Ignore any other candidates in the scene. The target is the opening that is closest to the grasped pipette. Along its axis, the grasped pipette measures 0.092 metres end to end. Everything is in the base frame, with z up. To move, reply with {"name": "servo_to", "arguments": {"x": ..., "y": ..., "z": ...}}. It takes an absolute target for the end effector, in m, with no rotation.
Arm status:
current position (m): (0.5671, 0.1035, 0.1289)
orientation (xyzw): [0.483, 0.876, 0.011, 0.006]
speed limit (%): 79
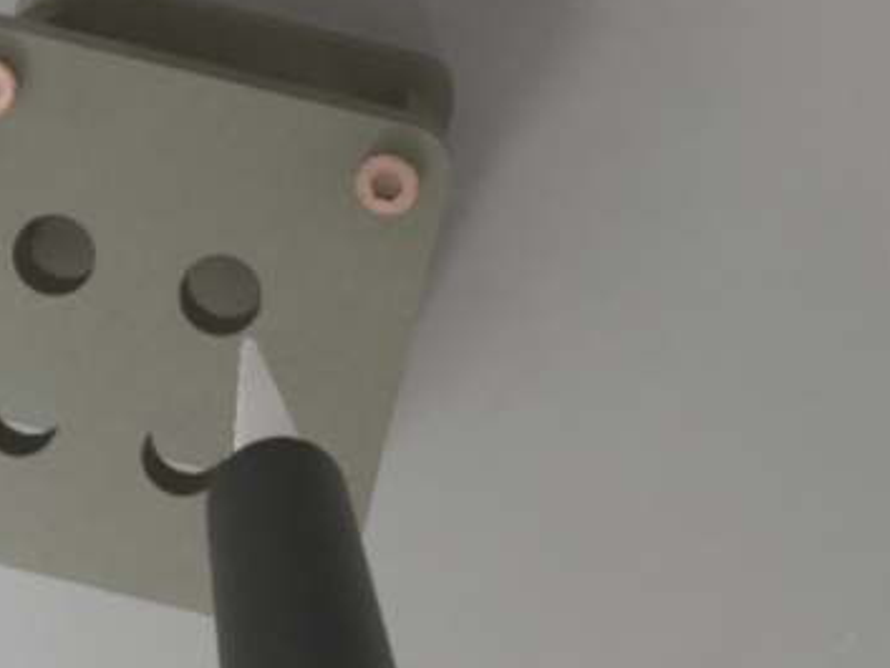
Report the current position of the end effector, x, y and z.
(0.5671, 0.1035, 0.1289)
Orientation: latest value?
[0.483, 0.876, 0.011, 0.006]
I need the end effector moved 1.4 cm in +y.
{"name": "servo_to", "arguments": {"x": 0.5671, "y": 0.1175, "z": 0.1289}}
